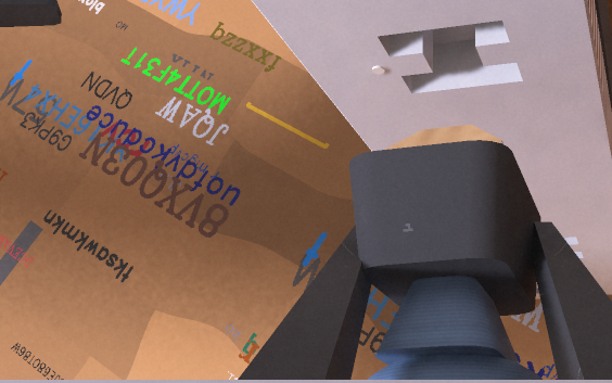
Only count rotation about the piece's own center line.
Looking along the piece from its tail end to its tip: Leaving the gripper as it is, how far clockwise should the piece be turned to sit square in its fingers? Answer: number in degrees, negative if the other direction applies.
13

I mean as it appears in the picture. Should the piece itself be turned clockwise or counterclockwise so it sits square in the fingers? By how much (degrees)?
clockwise, 13 degrees
